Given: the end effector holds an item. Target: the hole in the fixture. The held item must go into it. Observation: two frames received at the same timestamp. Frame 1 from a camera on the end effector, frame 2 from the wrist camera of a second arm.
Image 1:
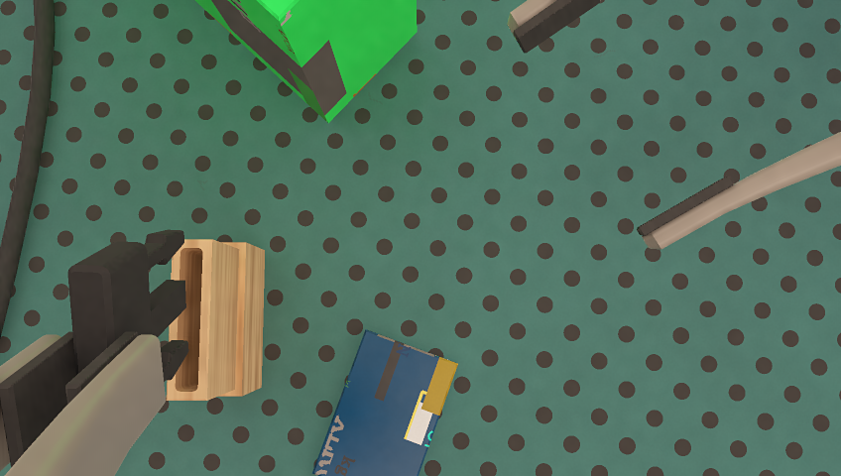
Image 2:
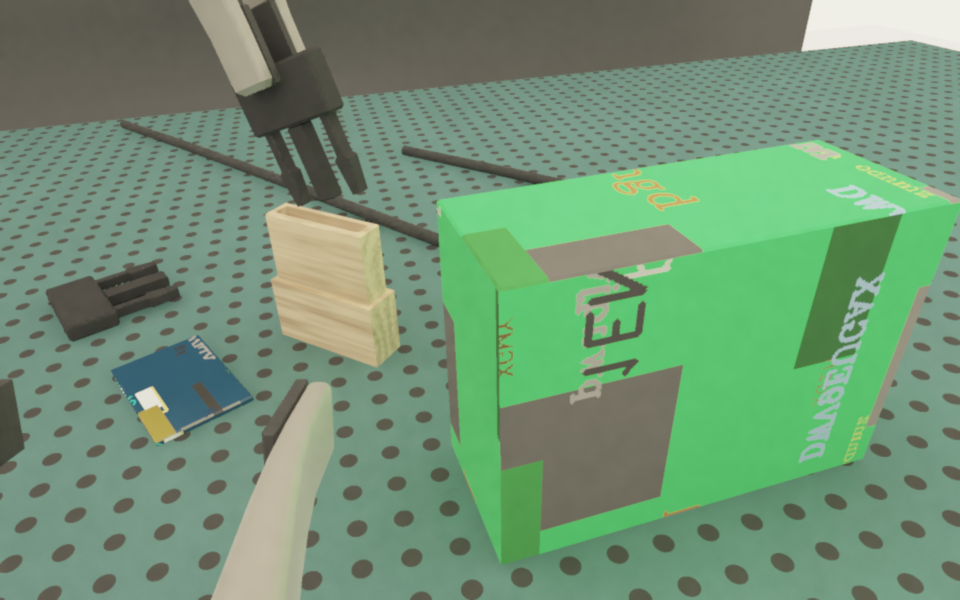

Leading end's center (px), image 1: [177, 293]
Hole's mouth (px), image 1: [189, 318]
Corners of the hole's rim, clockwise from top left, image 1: [180, 247], [202, 247], [197, 391], [174, 391]
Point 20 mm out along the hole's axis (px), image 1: [159, 319]
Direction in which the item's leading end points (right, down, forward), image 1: [0.00, -0.25, 0.97]
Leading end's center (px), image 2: [331, 197]
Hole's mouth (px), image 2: [320, 218]
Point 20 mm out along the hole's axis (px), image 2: [311, 162]
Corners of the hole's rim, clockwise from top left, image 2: [274, 212], [286, 205], [368, 225], [357, 232]
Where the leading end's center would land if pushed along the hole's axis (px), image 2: [335, 222]
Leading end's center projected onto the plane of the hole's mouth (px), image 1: [189, 294]
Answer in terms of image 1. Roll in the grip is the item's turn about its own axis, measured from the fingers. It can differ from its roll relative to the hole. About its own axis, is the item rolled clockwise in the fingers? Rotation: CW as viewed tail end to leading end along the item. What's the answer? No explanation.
Yes
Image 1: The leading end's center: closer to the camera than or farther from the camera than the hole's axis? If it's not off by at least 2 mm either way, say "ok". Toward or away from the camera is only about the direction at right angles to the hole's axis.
ok
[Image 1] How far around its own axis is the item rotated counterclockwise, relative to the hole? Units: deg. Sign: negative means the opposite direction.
-3
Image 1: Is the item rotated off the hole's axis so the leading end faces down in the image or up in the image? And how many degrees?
Up, 20°
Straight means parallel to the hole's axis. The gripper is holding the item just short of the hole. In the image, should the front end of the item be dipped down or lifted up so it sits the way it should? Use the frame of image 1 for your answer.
down
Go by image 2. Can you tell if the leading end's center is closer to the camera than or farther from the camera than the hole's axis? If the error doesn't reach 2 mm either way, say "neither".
Closer
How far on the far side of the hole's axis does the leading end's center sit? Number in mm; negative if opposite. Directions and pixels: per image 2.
-4.3
